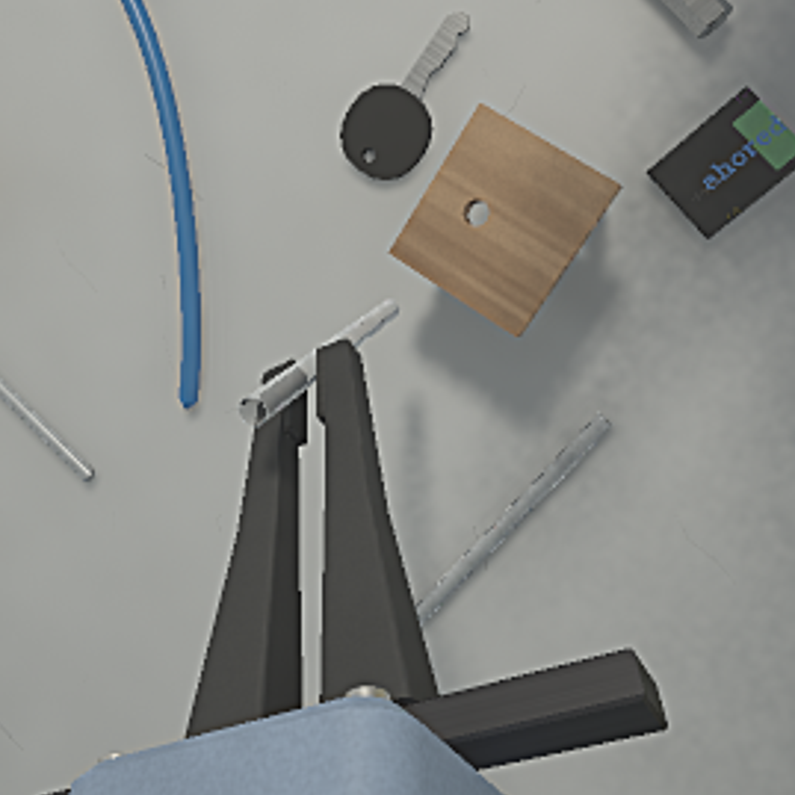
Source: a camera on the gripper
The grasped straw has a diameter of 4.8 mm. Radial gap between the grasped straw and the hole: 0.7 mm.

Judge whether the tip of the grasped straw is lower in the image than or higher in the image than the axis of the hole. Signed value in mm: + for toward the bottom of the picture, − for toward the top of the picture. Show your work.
Leading end at x=390, y=309, hole at x=475, y=212
Gap along the axis ≈ 0.5 mm
Pushed straight in, it lands at x=390, y=309
Its miss has a component of 95.3 px toward the bottom of the picture
Scale that way ≈ 4.11 px/mm
Offset = 95.3 / 4.11 = 23.2 mm
Answer: 23.2
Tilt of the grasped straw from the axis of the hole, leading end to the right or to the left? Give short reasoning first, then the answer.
Leading end at x=390, y=309
50 mm back along its center line: x=334, y=350
If it were straight, that would be at x=316, y=312
The difference has a component of 16.5 px to the right
At about 4.69 px/mm, that's 16.5 / 4.69 = 3.5 mm
Its back end leans asin(3.5 / 50) = 4° that way, so its leading end points to the left
Answer: Left
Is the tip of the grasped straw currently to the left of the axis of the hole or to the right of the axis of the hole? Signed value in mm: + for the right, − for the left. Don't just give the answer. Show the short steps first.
Leading end at x=390, y=309, hole at x=475, y=212
Gap along the axis ≈ 0.5 mm
Pushed straight in, it lands at x=390, y=309
Its miss has a component of 83.8 px to the left
Scale that way ≈ 3.99 px/mm
Offset = 83.8 / 3.99 = 21.0 mm
Answer: -21.0
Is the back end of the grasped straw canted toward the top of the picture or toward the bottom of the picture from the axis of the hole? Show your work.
Leading end at x=390, y=309
50 mm back along its center line: x=334, y=350
If it were straight, that would be at x=316, y=312
The difference has a component of 37.8 px toward the bottom of the picture
At about 5.03 px/mm, that's 37.8 / 5.03 = 7.5 mm
Its back end leans asin(7.5 / 50) = 9° that way, so its leading end points toward the top of the picture
Answer: Down
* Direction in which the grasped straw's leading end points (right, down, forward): [0.30, -0.24, 0.92]
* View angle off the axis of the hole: 13°
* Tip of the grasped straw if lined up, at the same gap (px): x=475, y=212
